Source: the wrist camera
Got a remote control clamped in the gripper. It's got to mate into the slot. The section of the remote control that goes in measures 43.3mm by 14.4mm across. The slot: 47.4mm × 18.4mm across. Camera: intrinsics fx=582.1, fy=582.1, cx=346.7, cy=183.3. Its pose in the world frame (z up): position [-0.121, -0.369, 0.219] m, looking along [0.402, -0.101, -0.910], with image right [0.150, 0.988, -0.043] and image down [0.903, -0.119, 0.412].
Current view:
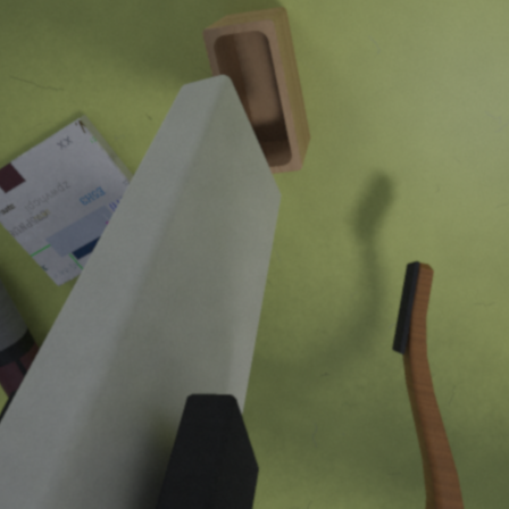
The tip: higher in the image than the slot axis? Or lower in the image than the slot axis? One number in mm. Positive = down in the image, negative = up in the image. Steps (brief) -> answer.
Tip at (234, 145), slot at (254, 103)
Gap along the axis ≈ 33.7 mm
Pushed straight in, it lands at (256, 110)
Its miss has a component of 6.9 px down in the image
Scale that way ≈ 2.86 px/mm
Offset = 6.9 / 2.86 = 2.4 mm
=> 2.4

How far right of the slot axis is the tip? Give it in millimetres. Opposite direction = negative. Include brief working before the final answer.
Tip at (234, 145), slot at (254, 103)
Gap along the axis ≈ 33.7 mm
Pushed straight in, it lands at (256, 110)
Its miss has a component of 1.4 px right
Scale that way ≈ 2.93 px/mm
Offset = 1.4 / 2.93 = 0.5 mm
=> 0.5

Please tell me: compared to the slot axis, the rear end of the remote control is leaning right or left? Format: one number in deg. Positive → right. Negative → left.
2

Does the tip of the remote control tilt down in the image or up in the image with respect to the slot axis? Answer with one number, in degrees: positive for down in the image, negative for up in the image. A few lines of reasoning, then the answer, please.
Tip at (234, 145)
50 mm back along its center line: (194, 268)
If it were straight, that would be at (182, 229)
The difference has a component of 41.5 px down in the image
At about 4.09 px/mm, that's 41.5 / 4.09 = 10.1 mm
Its rear end leans asin(10.1 / 50) = 12° that way, so its tip points up in the image
=> -12

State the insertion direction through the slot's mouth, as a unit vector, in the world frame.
[0.00, 0.00, -1.00]

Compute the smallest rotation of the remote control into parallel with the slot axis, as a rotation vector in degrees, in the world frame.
[0, -12, 0]

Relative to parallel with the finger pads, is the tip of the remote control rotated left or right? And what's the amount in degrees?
Left, 2°

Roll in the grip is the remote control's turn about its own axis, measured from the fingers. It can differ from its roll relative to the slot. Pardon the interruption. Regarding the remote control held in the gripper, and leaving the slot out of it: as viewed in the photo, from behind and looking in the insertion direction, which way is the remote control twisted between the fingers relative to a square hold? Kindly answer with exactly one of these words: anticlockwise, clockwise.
anticlockwise

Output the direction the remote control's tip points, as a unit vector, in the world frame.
[-0.20, 0.00, -0.98]

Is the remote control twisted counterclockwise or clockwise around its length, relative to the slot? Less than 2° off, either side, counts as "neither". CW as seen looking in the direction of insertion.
Counterclockwise

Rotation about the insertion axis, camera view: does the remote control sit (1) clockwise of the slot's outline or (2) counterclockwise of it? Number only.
2
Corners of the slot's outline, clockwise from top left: (210, 36), (266, 28), (294, 164), (243, 170)
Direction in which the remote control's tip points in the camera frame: [0.02, -0.59, 0.81]
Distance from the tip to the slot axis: 2.5 mm
